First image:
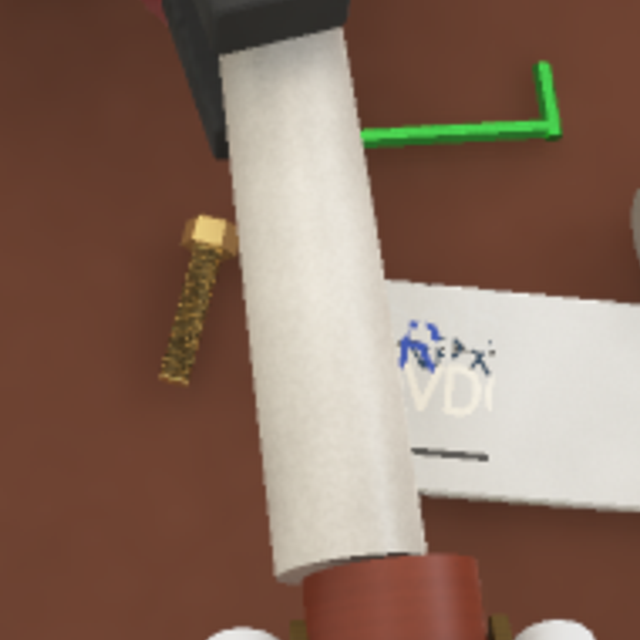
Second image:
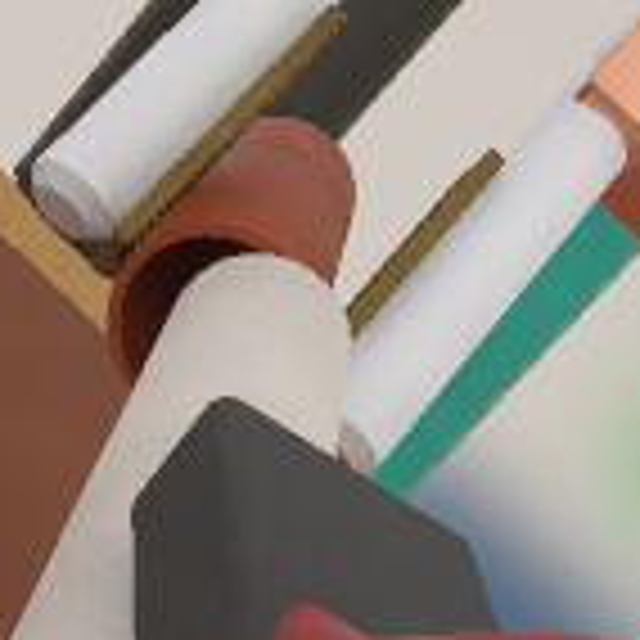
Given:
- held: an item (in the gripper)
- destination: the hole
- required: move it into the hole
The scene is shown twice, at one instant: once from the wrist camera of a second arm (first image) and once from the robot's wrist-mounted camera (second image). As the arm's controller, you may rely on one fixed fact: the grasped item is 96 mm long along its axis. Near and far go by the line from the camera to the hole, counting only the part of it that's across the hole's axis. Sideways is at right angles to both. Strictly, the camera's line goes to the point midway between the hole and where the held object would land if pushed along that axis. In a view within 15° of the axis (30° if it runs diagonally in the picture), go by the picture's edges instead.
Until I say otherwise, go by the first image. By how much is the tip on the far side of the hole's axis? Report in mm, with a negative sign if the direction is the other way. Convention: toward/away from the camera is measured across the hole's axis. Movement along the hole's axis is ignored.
-2

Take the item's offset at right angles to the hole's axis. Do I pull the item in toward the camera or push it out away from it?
Push it out away from the camera, 2 mm.

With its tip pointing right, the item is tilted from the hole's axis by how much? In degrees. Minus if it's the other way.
1.6

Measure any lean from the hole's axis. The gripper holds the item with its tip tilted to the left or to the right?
The tip is tilted to the right.

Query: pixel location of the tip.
(351, 569)

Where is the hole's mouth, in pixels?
(389, 572)

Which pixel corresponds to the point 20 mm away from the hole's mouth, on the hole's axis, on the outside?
(371, 410)

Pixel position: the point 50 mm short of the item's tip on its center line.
(301, 187)

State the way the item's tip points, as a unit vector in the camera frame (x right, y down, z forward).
[0.11, 0.91, -0.40]

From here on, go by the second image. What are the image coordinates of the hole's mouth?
(210, 327)

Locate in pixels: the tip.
(258, 342)

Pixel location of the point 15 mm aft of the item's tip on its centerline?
(242, 394)

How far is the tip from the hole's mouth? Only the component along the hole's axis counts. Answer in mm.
0 mm

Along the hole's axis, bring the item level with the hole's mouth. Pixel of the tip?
(259, 341)

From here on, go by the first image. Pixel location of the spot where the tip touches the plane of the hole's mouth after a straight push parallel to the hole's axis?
(352, 573)
